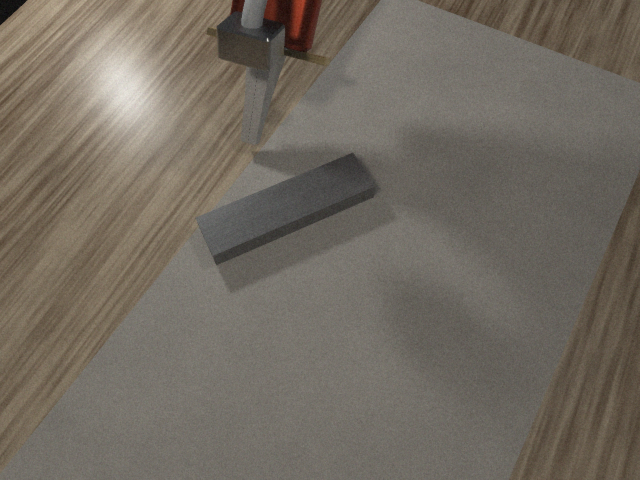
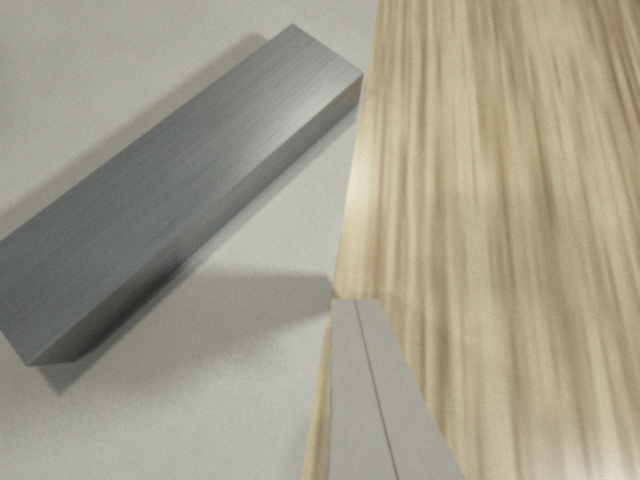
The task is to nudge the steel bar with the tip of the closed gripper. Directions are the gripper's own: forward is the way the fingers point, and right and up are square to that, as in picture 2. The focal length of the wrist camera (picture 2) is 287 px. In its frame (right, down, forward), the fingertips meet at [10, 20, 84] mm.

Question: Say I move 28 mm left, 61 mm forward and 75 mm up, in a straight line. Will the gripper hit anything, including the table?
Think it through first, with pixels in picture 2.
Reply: Path of the gripper's tip: [353, 308] to [269, 44]
Height above the table: 9 mm to 15 mm
After 53 mm, a finger hits the steel bar at [285, 140].
Answer: Yes

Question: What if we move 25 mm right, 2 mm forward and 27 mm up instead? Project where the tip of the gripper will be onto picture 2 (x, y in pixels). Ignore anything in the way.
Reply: [454, 219]
